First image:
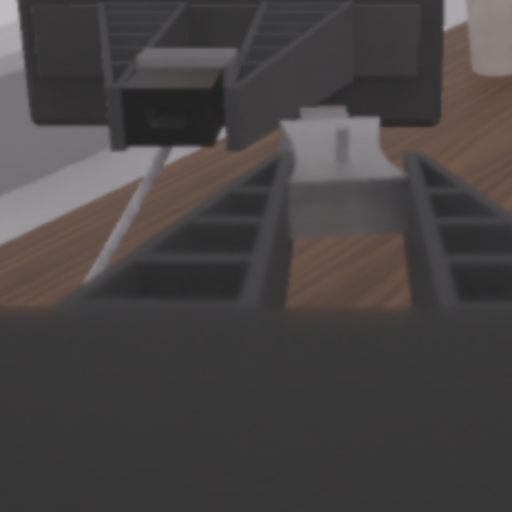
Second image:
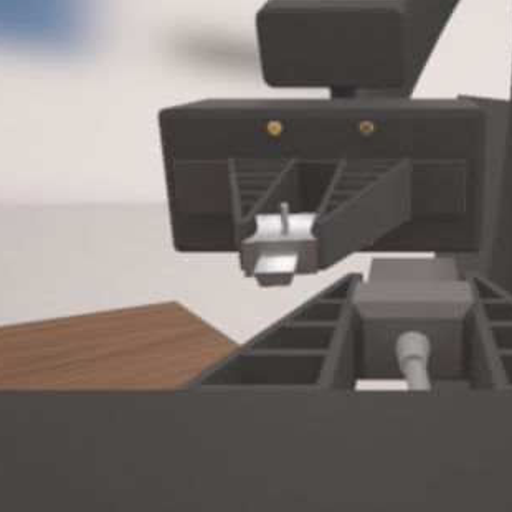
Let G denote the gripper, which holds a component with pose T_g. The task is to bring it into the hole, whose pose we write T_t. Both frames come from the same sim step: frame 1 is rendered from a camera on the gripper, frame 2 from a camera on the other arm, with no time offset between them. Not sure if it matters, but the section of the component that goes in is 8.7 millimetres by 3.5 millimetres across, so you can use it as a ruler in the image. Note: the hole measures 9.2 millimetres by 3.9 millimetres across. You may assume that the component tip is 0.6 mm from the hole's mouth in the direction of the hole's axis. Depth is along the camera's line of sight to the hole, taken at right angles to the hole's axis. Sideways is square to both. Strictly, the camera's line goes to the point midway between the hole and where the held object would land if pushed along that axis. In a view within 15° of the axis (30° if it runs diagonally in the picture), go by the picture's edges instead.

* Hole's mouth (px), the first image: (167, 117)
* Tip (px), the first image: (322, 115)
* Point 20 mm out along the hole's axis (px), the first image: (141, 155)
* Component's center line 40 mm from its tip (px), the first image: (349, 207)
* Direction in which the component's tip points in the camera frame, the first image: [-0.11, -0.29, 0.95]
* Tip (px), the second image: (274, 279)
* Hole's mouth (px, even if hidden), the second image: (412, 283)
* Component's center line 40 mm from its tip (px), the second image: (288, 230)
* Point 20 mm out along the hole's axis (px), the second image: (412, 253)
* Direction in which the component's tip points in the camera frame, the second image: [0.13, 0.26, -0.96]
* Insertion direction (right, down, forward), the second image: [0.00, 0.28, -0.96]
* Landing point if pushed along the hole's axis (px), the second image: (273, 280)
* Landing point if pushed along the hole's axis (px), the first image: (322, 114)

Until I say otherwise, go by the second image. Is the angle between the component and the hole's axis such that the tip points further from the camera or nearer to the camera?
Nearer

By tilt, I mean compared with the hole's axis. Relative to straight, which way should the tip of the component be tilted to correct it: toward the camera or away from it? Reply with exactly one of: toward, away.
away

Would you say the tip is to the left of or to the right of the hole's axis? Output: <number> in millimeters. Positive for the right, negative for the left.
-28

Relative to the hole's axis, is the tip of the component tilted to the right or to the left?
Right

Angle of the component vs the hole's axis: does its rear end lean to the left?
Yes
